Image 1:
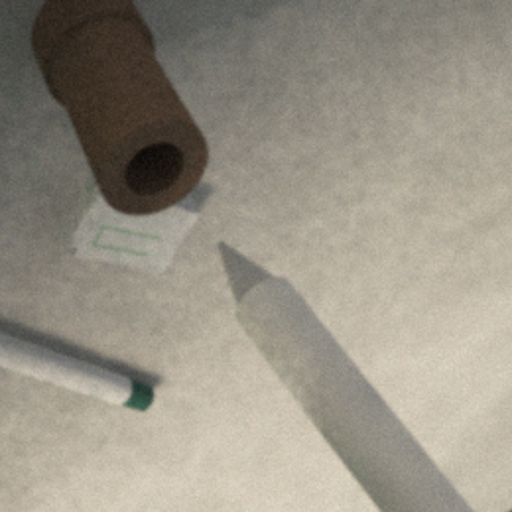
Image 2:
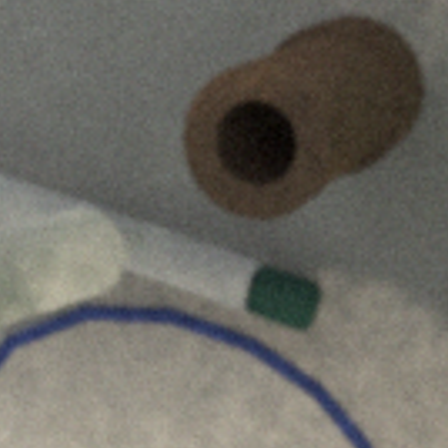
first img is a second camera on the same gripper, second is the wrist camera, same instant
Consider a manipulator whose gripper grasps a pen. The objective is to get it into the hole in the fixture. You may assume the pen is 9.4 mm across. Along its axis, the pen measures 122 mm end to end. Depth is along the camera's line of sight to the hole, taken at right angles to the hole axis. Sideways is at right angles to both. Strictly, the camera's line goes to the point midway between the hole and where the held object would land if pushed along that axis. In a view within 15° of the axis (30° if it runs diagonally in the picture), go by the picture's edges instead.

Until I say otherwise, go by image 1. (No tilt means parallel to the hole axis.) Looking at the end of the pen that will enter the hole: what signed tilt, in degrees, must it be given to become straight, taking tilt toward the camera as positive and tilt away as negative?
-5°
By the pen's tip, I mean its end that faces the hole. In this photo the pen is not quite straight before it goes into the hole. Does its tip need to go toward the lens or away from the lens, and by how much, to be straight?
Away from the lens, 5°
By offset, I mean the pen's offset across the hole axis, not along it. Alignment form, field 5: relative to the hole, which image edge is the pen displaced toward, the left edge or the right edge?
Right edge
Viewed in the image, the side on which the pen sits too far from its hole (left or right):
Right
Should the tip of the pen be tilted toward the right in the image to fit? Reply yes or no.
yes
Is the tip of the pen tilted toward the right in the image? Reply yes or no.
no
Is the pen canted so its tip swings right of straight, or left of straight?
Left
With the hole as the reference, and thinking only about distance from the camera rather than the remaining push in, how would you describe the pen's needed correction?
Further from the camera
